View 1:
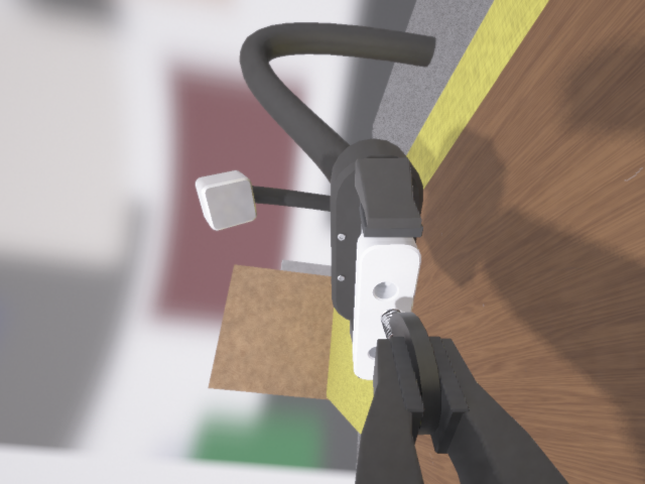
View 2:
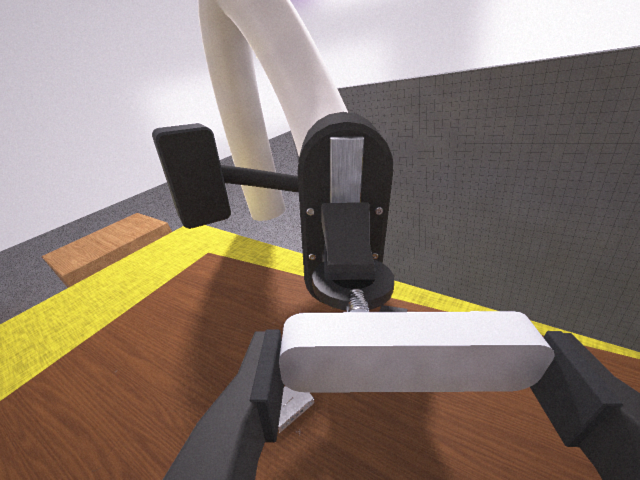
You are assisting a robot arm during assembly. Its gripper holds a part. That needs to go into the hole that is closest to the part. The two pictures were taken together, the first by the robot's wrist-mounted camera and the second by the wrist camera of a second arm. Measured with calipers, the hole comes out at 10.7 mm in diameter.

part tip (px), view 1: (390, 315)
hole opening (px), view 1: (385, 291)
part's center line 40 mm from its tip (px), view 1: (420, 401)
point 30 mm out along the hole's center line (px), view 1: (397, 343)
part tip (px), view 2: (358, 317)
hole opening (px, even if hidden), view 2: (348, 333)
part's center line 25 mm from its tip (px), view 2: (353, 283)
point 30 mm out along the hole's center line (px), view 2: (343, 284)
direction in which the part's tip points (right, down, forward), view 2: [0.00, 0.47, -0.88]
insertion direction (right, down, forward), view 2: [0.00, 0.55, -0.84]
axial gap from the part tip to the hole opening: 10.1 mm
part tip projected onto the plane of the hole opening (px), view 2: (361, 335)
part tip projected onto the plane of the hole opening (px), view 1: (387, 300)
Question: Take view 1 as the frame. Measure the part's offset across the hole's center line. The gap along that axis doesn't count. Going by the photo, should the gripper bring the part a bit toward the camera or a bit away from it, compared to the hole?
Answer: A bit toward the camera, 5.6 mm.
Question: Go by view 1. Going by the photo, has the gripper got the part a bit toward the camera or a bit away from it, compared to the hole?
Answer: A bit away from the camera, 5.6 mm.
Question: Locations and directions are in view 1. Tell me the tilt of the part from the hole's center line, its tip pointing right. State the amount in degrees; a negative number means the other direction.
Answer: -5
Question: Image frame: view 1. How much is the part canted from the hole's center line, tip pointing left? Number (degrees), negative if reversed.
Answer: 5
